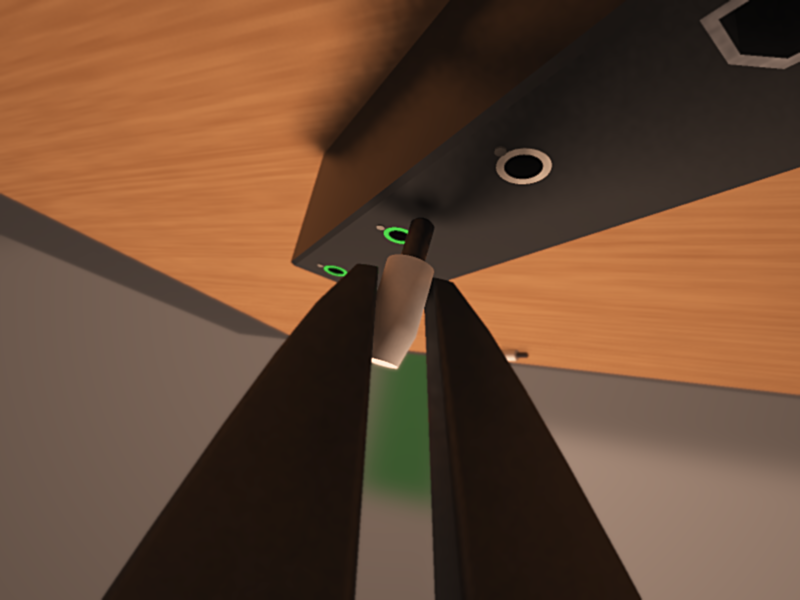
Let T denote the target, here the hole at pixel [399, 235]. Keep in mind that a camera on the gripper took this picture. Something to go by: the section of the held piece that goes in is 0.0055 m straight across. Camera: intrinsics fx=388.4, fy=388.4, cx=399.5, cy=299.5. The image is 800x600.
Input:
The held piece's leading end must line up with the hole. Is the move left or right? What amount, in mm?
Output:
left, 5.0 mm
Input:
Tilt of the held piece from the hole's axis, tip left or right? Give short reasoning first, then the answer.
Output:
Tip at (423, 222)
30 mm back along its center line: (385, 350)
If it were straight, that would be at (398, 353)
The difference has a component of 13.4 px left
At about 5.02 px/mm, that's 13.4 / 5.02 = 2.7 mm
Its back end leans asin(2.7 / 30) = 5° that way, so its tip points right
=> right
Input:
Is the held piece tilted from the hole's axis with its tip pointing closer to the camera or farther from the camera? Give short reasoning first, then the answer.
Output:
If it were straight, the held piece would be seen about 60° from end-on
It's seen about 61° from end-on
Its back end leans 61 - 60 = 1° farther from the camera, so its tip points closer to the camera
=> closer
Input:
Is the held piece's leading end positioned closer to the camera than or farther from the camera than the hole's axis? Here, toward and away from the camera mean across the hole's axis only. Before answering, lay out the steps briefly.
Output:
Tip at (423, 222), hole at (399, 235)
Gap along the axis ≈ 2.2 mm
Pushed straight in, it lands at (425, 213)
Its miss has a component of 26.9 px closer to the camera
Scale that way ≈ 2.09 px/mm
Offset = 26.9 / 2.09 = 12.9 mm
=> closer
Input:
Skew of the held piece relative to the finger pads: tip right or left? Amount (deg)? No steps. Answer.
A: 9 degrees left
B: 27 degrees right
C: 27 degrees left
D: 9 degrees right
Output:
D
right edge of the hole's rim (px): (410, 238)
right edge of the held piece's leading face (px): (431, 224)
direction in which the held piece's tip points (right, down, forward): [0.27, -0.92, 0.29]
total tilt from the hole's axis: 5 degrees
